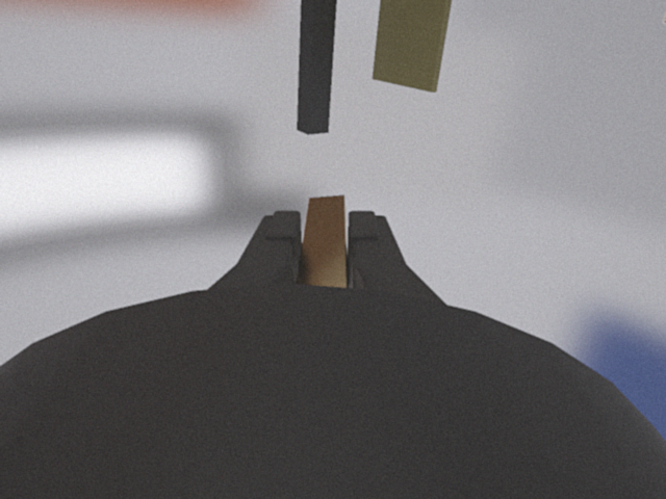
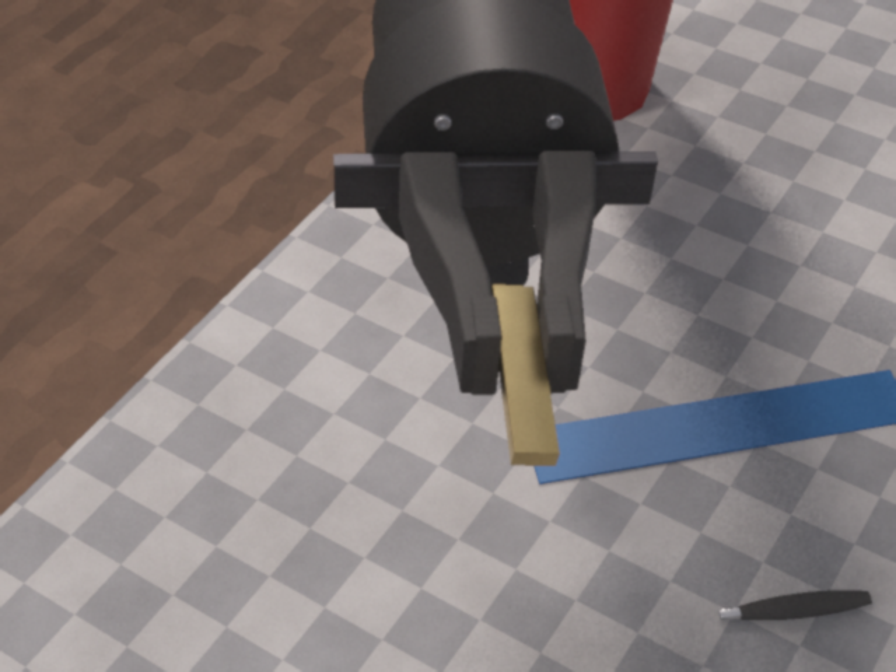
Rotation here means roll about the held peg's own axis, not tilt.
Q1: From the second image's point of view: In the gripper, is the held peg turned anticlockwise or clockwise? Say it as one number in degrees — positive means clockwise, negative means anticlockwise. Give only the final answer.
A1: 5
